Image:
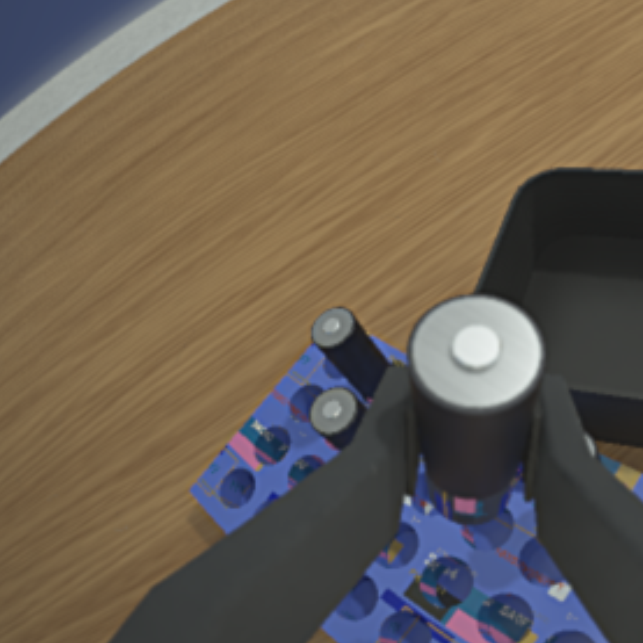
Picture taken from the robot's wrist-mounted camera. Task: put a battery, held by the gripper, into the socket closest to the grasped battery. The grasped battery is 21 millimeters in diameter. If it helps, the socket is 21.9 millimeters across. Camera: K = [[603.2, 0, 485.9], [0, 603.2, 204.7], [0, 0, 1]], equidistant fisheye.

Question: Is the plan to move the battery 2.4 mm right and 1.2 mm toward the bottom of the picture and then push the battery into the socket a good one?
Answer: Not yet. Swing the battery's tail end 17° left, pivoting on its tip. Then make that move, and guide it straight in.
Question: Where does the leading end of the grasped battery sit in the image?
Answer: (470, 486)
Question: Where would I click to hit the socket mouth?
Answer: (546, 559)
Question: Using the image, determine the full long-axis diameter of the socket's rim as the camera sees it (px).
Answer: 57
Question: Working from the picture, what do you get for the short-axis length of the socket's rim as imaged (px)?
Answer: 53
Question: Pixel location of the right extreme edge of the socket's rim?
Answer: (574, 557)
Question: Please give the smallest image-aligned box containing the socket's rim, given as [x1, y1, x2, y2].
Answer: [518, 533, 574, 586]
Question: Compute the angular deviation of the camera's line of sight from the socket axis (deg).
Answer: 15
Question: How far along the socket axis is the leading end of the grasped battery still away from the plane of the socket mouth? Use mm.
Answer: Hard to tell from this far: about 72 to 98 mm. A closer look would settle it.
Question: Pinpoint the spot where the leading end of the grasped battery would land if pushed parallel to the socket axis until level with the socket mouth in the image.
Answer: (539, 557)
